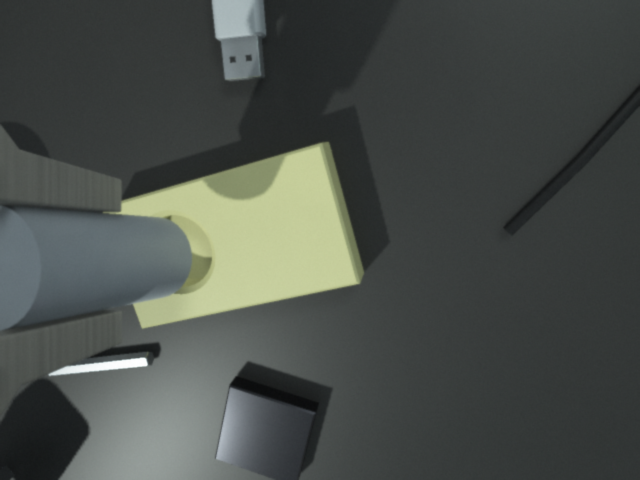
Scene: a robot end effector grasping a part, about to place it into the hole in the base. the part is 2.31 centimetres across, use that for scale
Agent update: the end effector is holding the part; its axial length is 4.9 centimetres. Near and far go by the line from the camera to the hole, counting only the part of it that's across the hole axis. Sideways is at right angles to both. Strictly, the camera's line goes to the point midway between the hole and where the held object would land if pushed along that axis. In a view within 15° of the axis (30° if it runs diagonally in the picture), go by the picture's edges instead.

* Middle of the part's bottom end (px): (155,257)
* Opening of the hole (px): (174,253)
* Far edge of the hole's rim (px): (145,267)
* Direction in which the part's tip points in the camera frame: [0.27, 0.00, 0.96]
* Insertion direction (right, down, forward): [0.19, -0.23, 0.95]
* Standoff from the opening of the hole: 23.5 mm
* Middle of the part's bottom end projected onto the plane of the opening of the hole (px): (193,238)
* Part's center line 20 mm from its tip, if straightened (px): (111,279)

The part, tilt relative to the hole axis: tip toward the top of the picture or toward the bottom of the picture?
Down

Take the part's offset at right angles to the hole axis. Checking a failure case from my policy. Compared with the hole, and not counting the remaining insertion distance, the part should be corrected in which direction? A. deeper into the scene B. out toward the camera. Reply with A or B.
A

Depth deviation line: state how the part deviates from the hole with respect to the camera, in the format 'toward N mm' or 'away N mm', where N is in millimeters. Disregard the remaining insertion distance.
toward 8.9 mm
